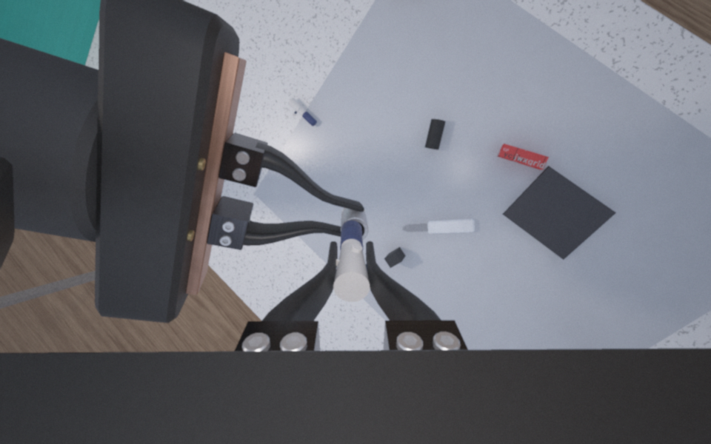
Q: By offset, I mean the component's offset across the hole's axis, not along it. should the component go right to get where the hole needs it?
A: yes
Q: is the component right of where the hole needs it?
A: no
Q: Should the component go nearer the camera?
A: No
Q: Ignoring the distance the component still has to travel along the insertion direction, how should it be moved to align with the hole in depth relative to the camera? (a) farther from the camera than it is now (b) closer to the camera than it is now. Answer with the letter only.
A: a
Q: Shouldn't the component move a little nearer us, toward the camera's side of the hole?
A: No
